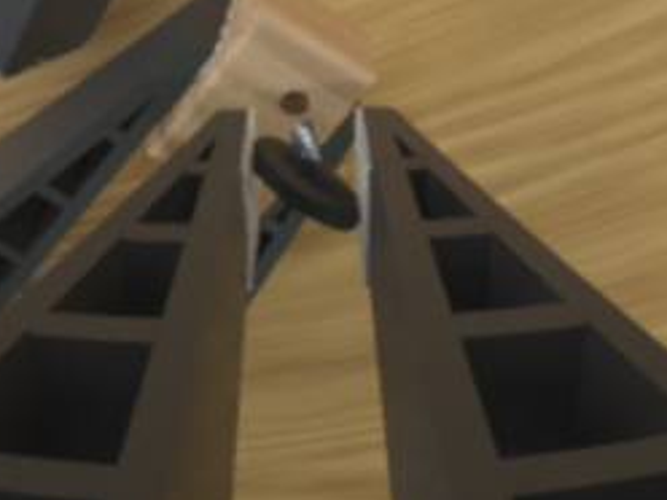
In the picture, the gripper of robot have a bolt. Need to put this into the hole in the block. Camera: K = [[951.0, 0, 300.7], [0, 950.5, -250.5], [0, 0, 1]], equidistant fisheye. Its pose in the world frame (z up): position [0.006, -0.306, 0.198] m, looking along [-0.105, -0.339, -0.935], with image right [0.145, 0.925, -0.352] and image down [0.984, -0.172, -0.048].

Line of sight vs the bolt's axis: 16.3°
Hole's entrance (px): (295, 104)
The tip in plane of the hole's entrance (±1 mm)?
Yes
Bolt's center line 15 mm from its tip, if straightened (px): (307, 193)
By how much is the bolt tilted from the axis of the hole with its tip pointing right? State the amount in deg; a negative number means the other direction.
+0.3
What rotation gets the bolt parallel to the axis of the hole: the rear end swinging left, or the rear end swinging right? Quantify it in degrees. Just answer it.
0.3° right
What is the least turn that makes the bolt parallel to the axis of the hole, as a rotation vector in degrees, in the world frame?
[2, 14, -5]
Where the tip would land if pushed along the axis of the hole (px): (305, 132)
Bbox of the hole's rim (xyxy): [279, 91, 310, 118]
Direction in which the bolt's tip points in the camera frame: [0.00, 0.12, 0.99]
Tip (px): (305, 134)
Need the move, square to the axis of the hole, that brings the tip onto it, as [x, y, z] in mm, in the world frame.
[-4.6, -0.4, 1.3]
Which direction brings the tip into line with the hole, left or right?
Left
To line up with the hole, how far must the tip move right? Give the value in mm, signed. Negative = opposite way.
-1.4
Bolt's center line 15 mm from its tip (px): (306, 166)
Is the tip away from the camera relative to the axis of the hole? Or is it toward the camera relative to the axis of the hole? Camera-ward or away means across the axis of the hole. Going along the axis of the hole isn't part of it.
Away
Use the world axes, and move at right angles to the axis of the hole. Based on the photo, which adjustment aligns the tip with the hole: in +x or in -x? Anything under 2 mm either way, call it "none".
-x
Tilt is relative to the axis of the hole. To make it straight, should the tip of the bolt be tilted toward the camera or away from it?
The tip should be tilted 14.5° toward the camera.
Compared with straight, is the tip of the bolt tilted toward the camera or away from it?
The tip is tilted 14.5° away from the camera.
